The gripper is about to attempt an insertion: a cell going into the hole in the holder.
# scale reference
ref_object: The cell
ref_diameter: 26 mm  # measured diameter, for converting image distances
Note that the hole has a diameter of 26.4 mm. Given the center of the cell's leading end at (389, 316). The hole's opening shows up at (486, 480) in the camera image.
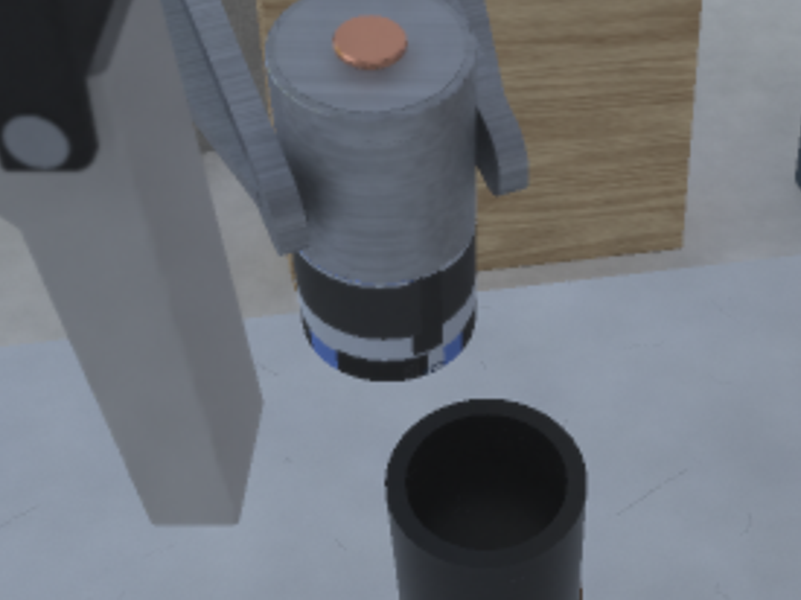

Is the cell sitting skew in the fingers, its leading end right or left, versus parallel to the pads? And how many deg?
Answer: left, 2 degrees
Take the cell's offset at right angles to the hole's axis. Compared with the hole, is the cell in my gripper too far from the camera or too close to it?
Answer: It's too far from the camera.
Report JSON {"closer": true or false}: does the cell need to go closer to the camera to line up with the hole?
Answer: {"closer": true}
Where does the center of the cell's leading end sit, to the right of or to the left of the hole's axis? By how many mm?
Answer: left, 13.3 mm
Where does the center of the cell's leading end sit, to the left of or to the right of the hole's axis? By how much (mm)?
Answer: left, 13.3 mm
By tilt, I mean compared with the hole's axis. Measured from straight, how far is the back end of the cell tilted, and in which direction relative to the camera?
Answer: 2°, away from the camera
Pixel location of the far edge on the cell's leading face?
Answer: (386, 252)
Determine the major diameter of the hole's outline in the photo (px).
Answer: 162 px
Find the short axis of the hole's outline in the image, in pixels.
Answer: 135 px
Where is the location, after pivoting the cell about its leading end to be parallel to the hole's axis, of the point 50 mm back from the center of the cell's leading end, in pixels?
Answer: (361, 57)
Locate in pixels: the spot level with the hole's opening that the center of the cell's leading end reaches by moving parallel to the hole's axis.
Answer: (401, 426)
